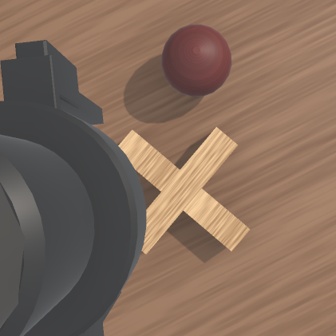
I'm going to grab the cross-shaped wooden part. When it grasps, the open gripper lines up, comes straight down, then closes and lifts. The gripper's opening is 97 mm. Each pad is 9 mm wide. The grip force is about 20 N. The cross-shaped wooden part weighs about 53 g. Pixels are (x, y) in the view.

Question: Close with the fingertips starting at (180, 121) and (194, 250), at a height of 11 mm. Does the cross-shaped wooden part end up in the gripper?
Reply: Yes
